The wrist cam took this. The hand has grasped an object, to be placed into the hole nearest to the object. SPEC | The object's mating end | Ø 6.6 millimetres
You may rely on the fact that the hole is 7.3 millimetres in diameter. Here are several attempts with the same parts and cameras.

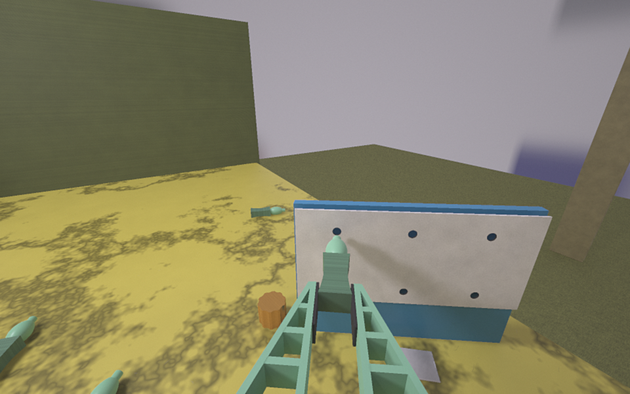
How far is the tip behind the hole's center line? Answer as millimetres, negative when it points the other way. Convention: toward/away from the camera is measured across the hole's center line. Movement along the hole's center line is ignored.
1.9
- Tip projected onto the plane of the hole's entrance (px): (336, 233)
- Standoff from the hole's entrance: 8.3 mm

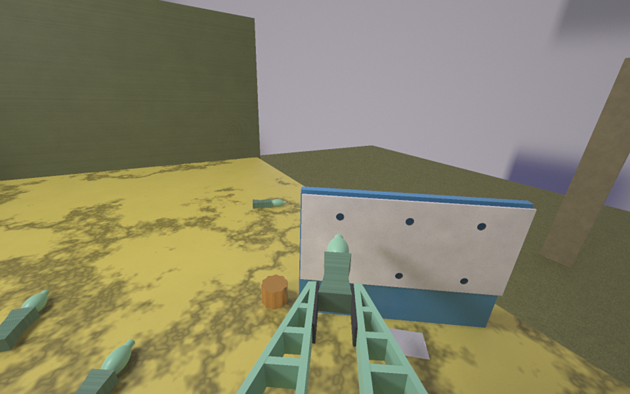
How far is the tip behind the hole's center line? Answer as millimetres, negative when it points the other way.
4.0
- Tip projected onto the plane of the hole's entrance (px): (338, 221)
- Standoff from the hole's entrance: 28.1 mm
